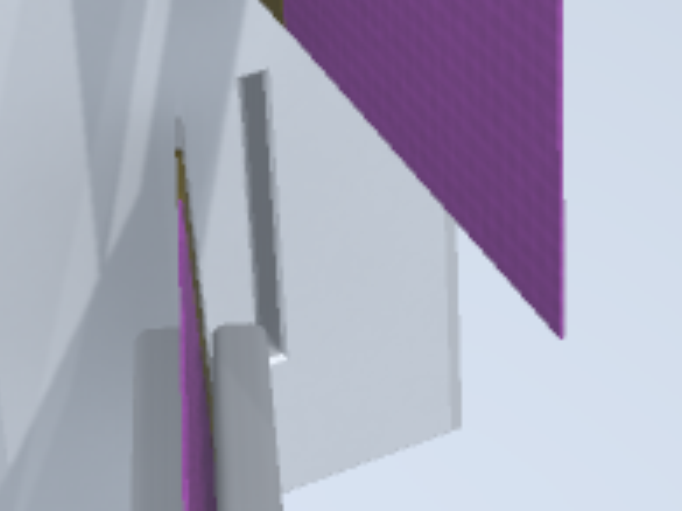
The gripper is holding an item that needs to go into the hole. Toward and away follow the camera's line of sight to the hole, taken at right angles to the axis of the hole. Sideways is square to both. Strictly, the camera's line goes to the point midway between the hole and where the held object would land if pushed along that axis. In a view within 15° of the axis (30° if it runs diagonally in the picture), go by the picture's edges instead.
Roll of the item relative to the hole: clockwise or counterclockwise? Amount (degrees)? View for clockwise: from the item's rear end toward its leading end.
Counterclockwise, 1°

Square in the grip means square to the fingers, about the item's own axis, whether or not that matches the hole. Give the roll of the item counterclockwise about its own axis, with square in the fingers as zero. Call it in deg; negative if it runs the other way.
4

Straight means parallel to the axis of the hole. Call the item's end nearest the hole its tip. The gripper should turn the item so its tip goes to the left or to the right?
So the tip goes to the left.

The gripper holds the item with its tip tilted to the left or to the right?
The tip is tilted to the right.

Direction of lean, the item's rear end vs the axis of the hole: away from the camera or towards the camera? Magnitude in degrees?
Towards, 14°

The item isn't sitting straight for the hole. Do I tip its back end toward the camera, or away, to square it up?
Away
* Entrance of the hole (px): (263, 222)
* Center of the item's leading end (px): (196, 264)
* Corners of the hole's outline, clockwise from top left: (240, 80), (265, 73), (283, 356), (260, 364)
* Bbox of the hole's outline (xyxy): [240, 73, 283, 364]
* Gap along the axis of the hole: 1.3 mm
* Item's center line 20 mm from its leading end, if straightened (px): (330, 470)
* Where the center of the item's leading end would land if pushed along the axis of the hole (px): (188, 252)
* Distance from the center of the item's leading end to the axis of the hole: 5.1 mm
